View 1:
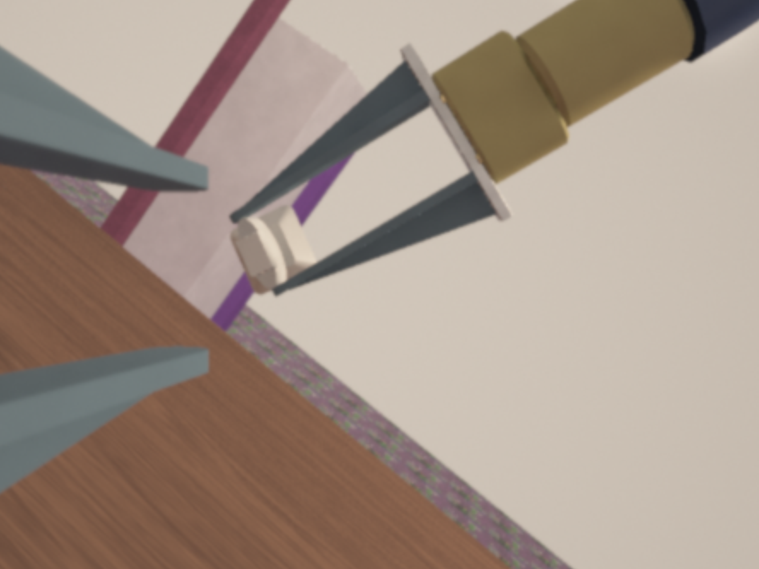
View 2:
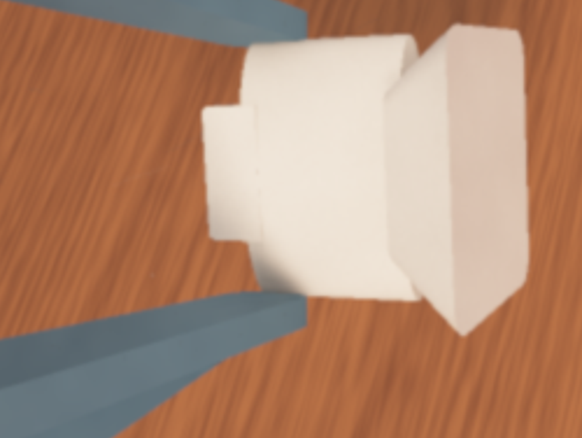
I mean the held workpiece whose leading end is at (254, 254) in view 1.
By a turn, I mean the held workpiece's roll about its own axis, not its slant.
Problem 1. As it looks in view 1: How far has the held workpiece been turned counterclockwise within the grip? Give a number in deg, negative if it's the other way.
-6
